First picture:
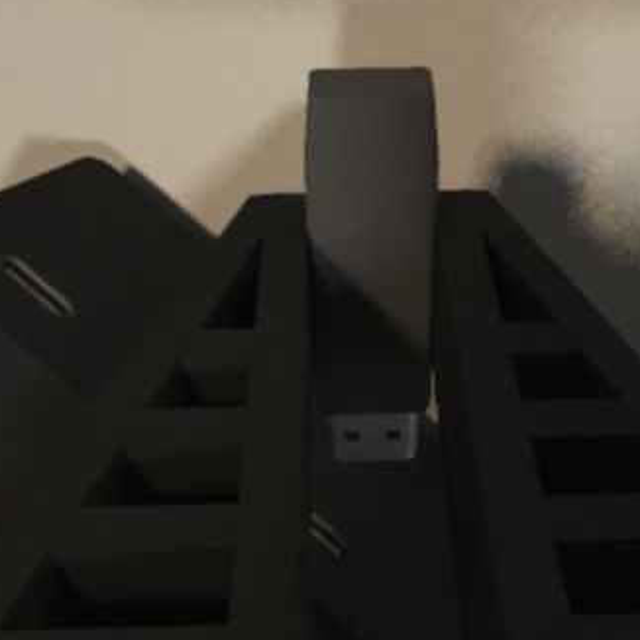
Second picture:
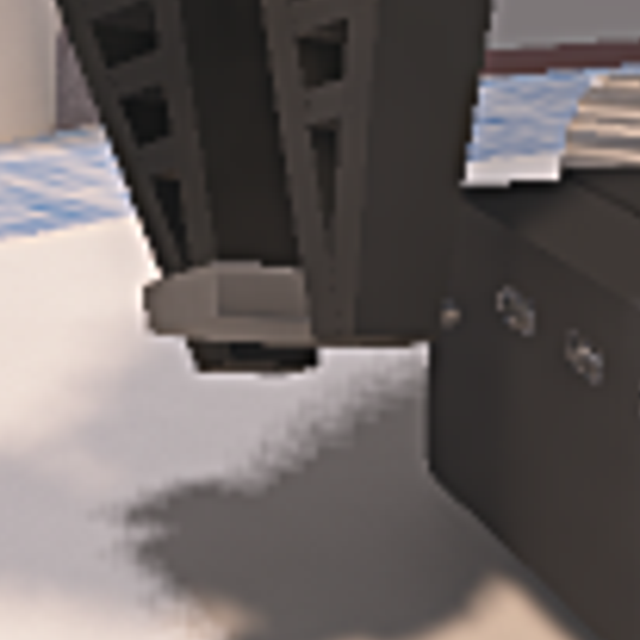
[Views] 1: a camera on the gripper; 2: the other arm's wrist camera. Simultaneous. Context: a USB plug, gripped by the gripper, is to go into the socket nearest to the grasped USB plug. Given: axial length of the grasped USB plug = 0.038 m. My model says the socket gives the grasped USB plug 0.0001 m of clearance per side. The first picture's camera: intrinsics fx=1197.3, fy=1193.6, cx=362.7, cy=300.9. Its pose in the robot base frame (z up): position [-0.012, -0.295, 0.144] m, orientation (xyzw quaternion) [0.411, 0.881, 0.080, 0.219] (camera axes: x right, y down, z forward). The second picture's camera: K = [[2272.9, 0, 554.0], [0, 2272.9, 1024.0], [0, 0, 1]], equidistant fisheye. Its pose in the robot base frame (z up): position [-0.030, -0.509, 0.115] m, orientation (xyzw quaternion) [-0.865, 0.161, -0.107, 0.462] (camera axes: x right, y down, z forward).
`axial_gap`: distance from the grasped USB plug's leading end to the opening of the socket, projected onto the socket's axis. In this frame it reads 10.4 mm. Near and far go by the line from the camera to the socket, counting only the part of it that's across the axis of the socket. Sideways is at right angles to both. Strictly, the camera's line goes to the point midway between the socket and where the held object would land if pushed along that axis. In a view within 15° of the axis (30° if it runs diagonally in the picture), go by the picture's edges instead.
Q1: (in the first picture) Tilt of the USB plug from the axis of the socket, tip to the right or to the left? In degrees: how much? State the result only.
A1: 29.3° right
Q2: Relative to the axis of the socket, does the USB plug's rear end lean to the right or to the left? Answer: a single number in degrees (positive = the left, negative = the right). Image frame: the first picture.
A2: 29.3
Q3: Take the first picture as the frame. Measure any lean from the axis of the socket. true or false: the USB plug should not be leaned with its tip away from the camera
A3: true
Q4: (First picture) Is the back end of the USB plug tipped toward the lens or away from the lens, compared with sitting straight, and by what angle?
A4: Toward the lens, 19.7°
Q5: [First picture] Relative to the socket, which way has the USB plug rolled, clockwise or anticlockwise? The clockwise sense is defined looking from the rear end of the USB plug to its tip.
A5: anticlockwise
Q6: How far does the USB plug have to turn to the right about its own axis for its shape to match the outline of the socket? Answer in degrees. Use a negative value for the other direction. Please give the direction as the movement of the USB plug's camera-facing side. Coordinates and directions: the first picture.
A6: -25.1
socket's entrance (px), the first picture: [317, 526]
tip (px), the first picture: [372, 453]
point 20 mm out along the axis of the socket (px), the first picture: [439, 390]
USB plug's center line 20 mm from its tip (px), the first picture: [371, 276]
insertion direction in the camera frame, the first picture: [-0.56, 0.69, 0.45]
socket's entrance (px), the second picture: [517, 310]
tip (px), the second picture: [427, 319]
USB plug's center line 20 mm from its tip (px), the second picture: [303, 308]
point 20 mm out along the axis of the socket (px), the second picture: [337, 325]
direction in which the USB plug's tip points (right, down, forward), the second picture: [0.56, -0.19, 0.81]
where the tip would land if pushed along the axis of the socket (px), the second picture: [520, 312]
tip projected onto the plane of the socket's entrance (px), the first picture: [311, 521]
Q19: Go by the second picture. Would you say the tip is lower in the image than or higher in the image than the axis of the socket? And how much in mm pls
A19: 0 mm
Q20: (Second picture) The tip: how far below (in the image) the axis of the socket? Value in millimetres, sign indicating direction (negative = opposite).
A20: 0
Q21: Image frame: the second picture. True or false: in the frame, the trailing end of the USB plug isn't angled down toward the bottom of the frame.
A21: True
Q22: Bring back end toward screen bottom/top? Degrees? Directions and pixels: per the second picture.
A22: Toward screen bottom, 6.2°
